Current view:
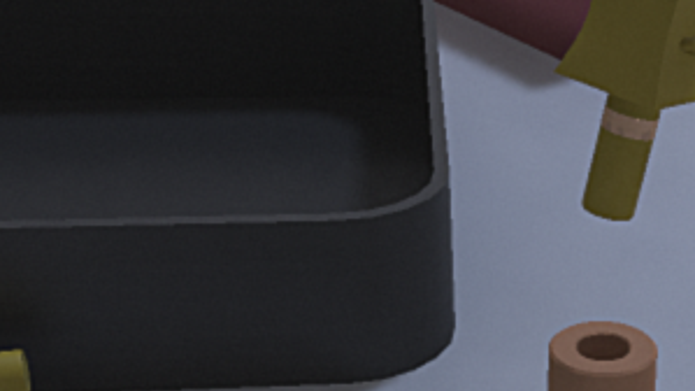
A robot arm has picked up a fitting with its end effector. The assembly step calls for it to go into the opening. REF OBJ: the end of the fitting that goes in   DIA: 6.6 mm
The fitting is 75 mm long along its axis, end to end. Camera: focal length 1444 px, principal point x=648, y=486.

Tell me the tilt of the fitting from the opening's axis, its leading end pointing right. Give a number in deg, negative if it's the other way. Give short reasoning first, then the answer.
Leading end at x=607, y=211
20 mm back along its center line: x=648, y=47
If it were straight, that would be at x=612, y=48
The difference has a component of 36.4 px right
At about 8.77 px/mm, that's 36.4 / 8.77 = 4.2 mm
Its upper end leans asin(4.2 / 20) = 12° that way, so its leading end points left
Answer: -12
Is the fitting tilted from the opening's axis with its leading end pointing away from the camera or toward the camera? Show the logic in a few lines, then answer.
If it were straight, the fitting would be seen about 65° from end-on
It's seen about 73° from end-on
Its upper end leans 73 - 65 = 8° away from the camera, so its leading end points toward the camera
Answer: Toward
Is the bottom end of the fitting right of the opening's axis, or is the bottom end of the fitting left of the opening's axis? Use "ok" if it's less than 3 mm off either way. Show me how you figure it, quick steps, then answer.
Leading end at x=607, y=211, opening at x=603, y=346
Gap along the axis ≈ 18.7 mm
Pushed straight in, it lands at x=603, y=346
Its miss has a component of 0.2 px right
Scale that way ≈ 7.78 px/mm
Offset = 0.2 / 7.78 = 0.0 mm
Answer: ok
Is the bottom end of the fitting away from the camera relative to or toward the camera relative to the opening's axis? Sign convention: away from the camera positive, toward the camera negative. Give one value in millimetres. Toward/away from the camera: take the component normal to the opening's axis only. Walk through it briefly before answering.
Leading end at x=607, y=211, opening at x=603, y=346
Gap along the axis ≈ 18.7 mm
Pushed straight in, it lands at x=603, y=346
Its miss has a component of 0.1 px away from the camera
Scale that way ≈ 3.89 px/mm
Offset = 0.1 / 3.89 = 0.0 mm
Answer: 0.0
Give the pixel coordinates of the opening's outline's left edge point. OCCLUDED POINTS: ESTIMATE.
x=575, y=345
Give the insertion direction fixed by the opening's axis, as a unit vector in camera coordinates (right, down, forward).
[-0.04, 0.81, 0.58]
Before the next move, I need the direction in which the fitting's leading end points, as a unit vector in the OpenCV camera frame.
[-0.25, 0.86, 0.45]
